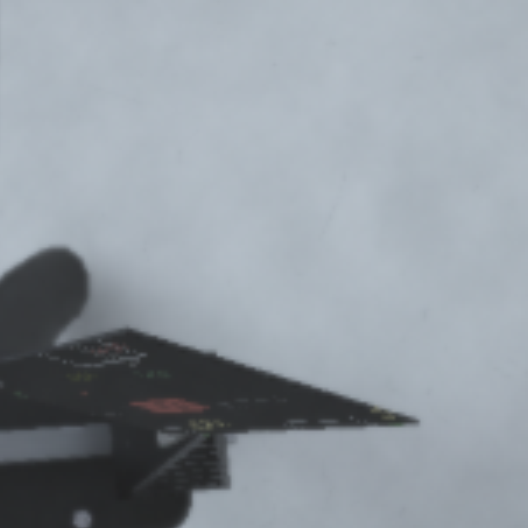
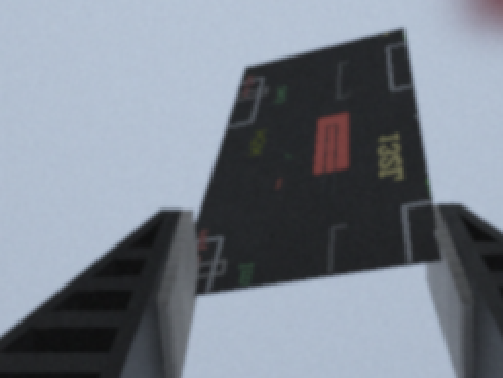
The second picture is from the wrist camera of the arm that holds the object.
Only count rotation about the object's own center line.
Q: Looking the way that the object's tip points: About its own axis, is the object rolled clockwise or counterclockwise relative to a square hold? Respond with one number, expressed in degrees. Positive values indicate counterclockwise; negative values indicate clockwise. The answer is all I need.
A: 17

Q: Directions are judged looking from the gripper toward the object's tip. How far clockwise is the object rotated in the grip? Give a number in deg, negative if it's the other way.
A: -17

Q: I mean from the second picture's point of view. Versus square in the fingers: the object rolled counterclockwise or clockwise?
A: counterclockwise
